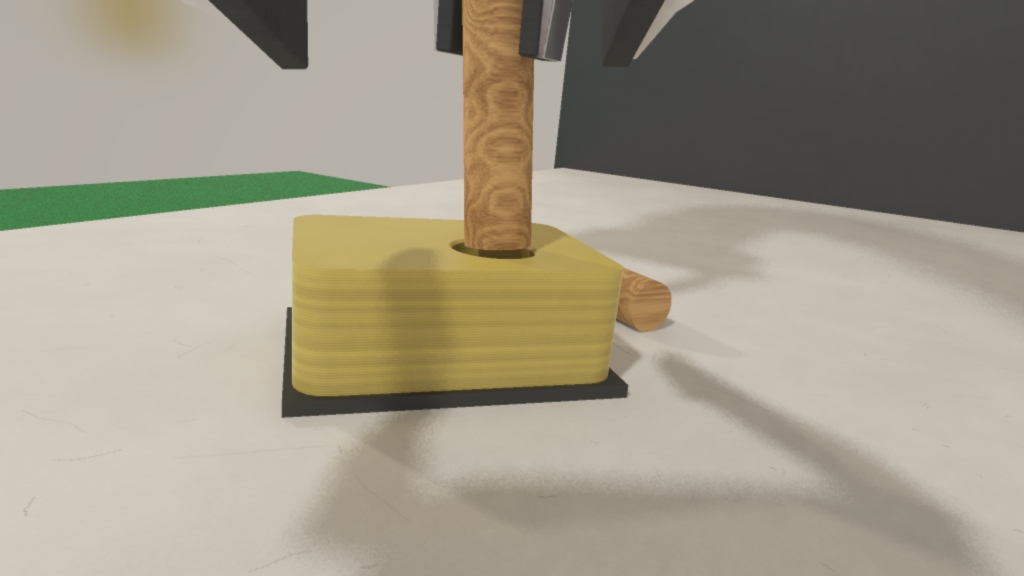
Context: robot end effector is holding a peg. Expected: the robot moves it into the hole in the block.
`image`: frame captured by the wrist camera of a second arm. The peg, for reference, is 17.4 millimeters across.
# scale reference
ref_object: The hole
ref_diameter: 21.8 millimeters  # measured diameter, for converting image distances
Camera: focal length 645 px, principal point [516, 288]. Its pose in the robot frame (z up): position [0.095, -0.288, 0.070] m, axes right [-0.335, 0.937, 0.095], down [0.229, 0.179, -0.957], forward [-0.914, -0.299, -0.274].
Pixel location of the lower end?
[497, 244]
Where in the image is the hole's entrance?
[493, 248]
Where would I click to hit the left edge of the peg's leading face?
[464, 244]
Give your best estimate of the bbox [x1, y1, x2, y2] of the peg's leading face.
[464, 239, 530, 250]
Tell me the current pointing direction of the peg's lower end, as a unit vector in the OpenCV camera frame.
[-0.01, 0.97, 0.23]
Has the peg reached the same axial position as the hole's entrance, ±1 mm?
yes
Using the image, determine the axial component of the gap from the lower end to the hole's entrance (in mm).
1.0
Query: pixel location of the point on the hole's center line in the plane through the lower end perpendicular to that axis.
[494, 244]
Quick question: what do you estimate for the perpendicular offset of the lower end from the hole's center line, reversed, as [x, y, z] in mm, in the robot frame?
[0.6, -0.8, 0.0]
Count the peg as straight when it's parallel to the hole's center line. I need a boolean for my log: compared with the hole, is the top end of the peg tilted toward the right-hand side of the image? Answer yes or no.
no
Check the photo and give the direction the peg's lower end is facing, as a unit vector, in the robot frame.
[0.02, 0.09, -1.00]
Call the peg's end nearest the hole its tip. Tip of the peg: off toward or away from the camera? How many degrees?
Toward, 3°
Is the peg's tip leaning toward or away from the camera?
It's leaning toward the camera.
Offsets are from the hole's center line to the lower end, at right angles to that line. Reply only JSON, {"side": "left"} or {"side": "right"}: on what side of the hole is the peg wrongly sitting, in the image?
{"side": "right"}
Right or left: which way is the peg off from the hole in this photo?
It's off to the right.
